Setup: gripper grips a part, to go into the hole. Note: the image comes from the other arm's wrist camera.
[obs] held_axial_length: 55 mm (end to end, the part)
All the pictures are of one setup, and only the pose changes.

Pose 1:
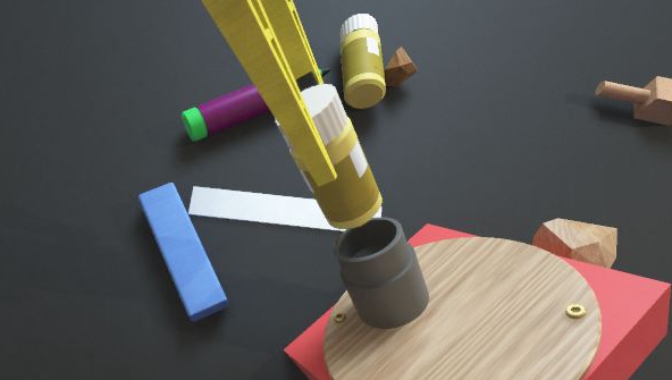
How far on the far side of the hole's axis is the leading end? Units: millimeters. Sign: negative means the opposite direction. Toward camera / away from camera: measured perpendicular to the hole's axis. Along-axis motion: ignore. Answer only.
6.8
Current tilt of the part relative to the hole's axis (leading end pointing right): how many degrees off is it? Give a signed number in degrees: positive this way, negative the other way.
2
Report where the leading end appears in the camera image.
[354, 211]

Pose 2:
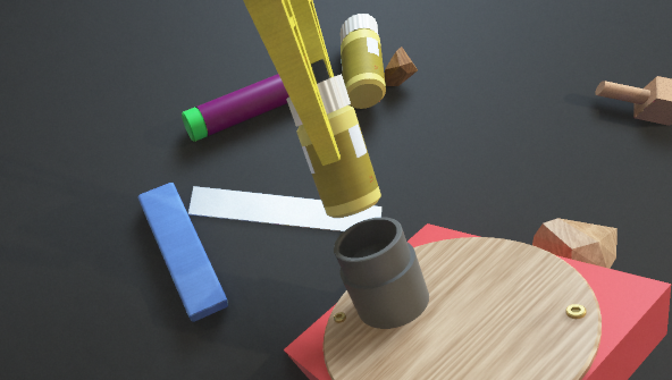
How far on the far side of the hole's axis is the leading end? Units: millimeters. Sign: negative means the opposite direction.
11.3
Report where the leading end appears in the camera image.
[354, 208]

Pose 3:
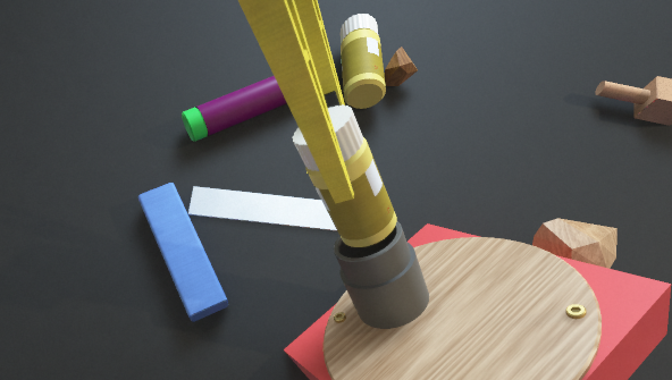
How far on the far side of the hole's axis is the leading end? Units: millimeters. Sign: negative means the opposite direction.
3.3
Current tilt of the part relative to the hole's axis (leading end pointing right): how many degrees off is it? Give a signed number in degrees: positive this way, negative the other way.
2
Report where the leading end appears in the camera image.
[369, 230]

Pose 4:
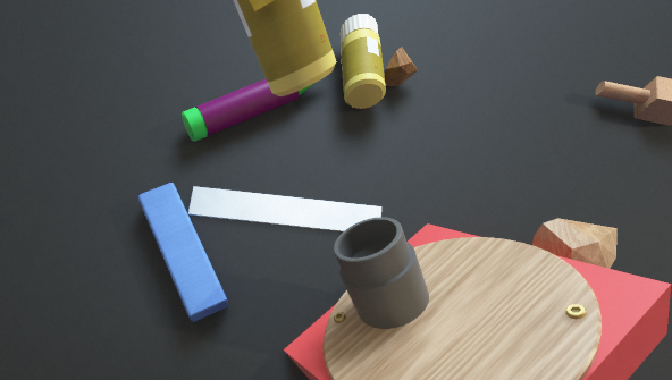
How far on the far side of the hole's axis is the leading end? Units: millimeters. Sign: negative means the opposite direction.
6.4
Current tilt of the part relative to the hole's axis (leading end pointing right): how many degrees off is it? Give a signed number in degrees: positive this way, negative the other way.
-1
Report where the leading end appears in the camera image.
[305, 82]

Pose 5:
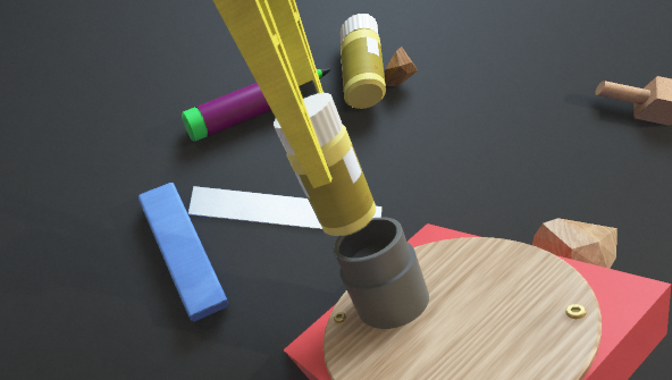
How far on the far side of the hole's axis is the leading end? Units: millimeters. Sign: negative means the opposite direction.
7.8
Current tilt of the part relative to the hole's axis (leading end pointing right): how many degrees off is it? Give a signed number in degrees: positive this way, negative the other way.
1
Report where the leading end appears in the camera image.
[349, 220]

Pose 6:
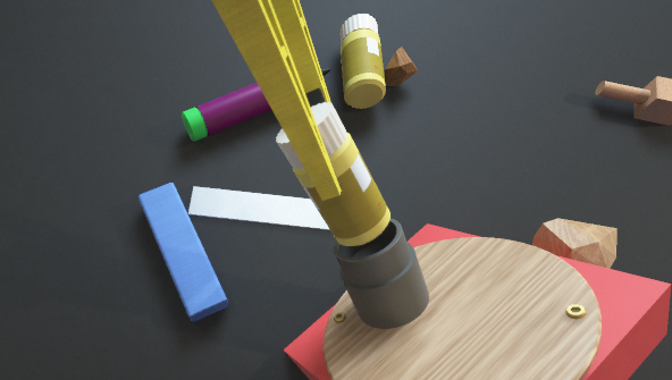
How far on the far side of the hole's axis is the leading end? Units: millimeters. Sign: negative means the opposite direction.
0.0
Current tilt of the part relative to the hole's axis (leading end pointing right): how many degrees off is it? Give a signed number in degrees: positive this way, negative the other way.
6
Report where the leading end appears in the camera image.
[364, 228]

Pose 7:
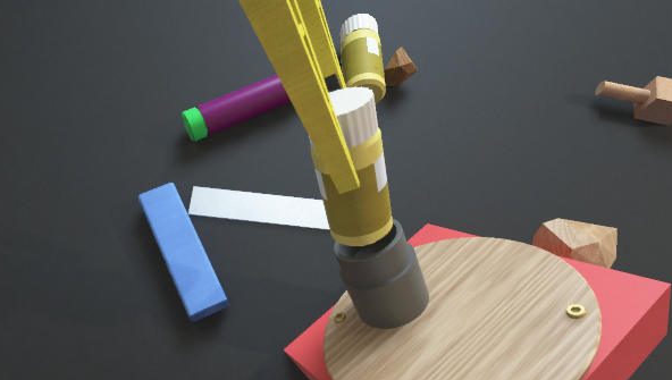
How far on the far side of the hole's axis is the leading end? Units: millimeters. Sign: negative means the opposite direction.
-7.7
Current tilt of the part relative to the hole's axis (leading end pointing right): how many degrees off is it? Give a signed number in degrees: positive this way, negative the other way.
-9
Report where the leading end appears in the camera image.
[361, 230]

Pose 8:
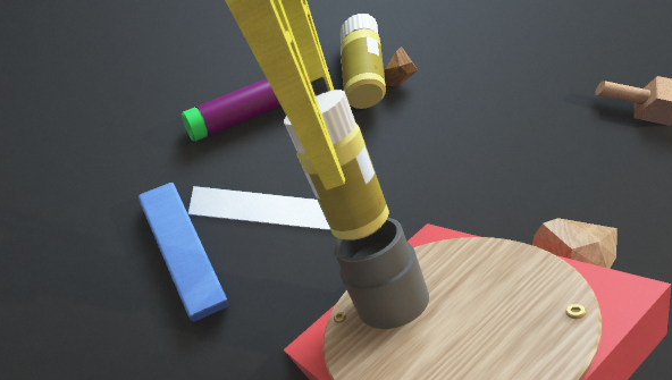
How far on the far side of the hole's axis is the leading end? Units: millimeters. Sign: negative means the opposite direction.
0.0
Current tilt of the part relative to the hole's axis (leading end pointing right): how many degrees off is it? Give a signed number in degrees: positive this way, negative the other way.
0
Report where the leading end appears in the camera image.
[360, 224]
